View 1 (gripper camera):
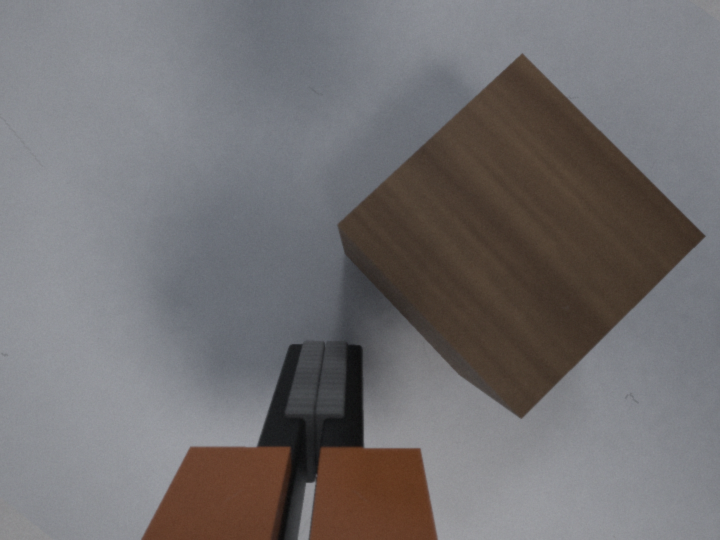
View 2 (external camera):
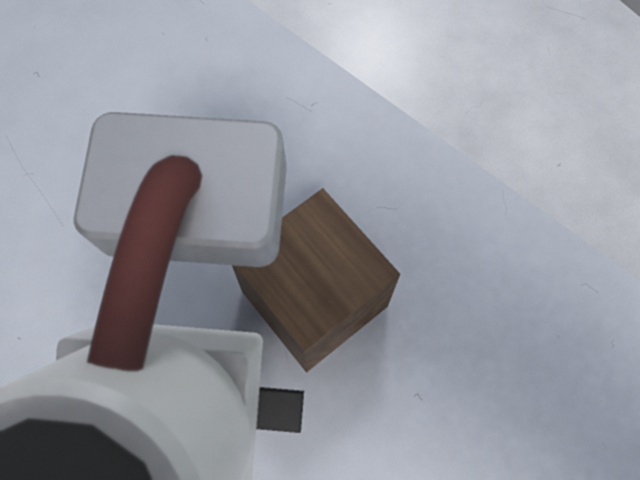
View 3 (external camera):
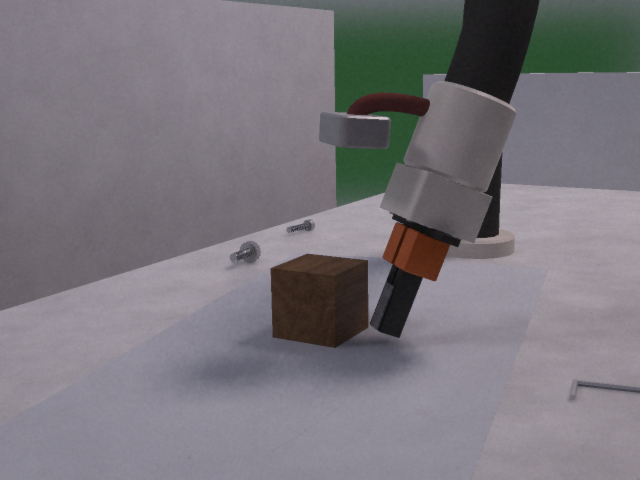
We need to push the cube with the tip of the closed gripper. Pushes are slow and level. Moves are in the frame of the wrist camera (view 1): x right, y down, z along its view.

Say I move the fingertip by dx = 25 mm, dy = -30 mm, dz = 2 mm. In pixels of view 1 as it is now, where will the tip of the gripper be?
[403, 277]

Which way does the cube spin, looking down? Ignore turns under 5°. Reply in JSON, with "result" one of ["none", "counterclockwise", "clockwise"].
{"result": "clockwise"}
